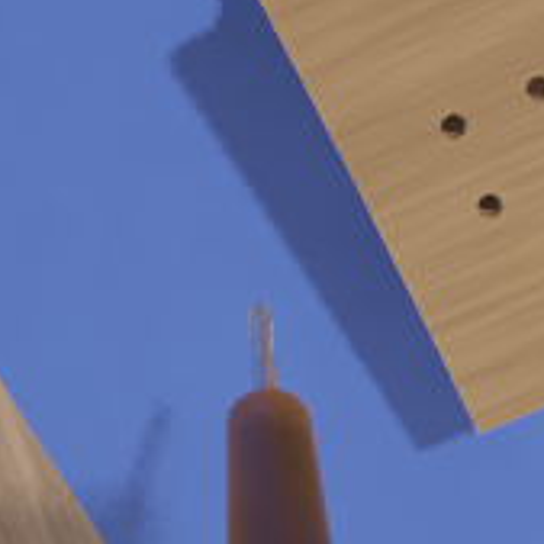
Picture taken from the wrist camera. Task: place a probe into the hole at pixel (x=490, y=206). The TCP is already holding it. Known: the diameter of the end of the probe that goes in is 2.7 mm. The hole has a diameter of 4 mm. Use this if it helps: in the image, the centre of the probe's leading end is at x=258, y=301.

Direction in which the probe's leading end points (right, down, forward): [-0.07, -0.42, 0.91]
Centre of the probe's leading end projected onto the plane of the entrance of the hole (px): x=270, y=199
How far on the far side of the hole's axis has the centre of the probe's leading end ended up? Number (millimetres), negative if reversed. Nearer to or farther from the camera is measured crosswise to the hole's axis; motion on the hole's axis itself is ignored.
-7.6
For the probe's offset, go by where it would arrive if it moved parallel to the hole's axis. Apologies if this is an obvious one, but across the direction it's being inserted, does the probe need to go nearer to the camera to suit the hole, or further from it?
further
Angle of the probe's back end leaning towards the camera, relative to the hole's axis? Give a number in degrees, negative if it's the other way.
+3
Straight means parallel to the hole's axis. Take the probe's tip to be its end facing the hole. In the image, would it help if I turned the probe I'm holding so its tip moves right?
Yes
